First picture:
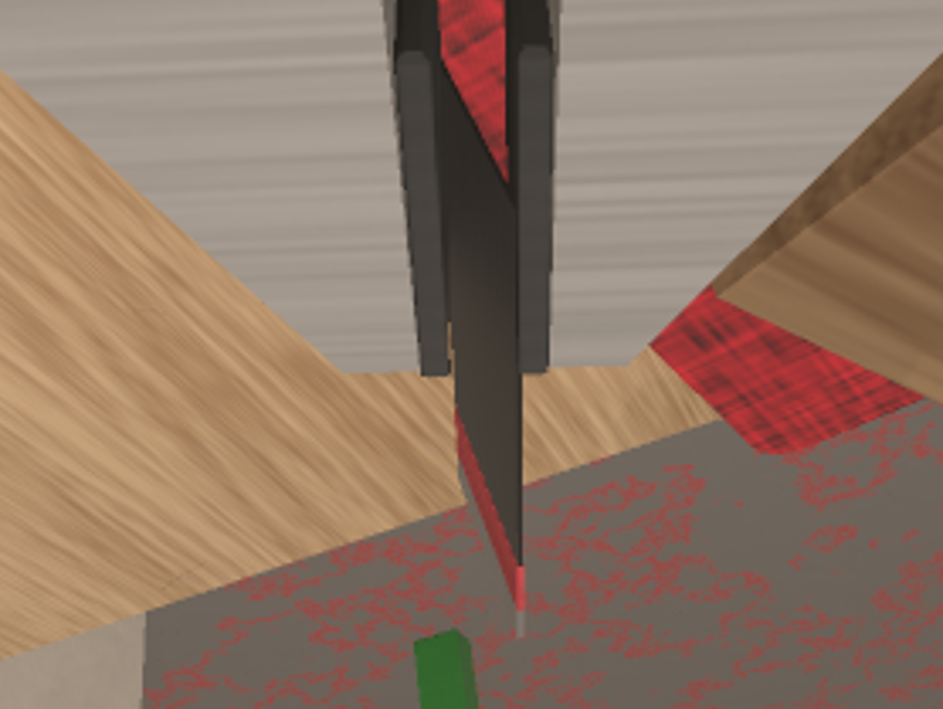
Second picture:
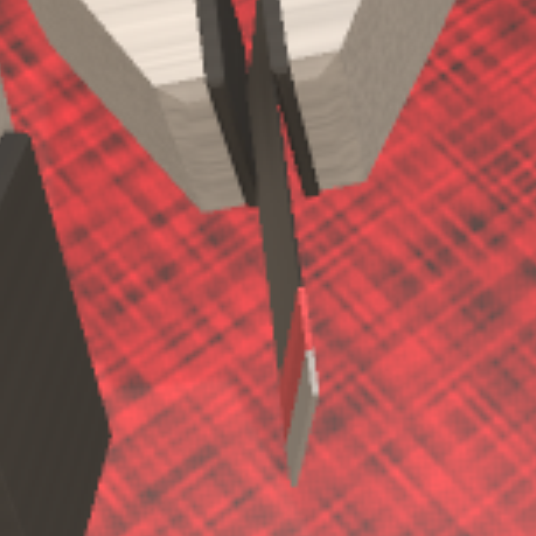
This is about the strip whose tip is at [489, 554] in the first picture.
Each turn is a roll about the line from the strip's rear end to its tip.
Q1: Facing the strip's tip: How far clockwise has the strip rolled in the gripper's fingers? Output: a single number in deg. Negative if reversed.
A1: 16
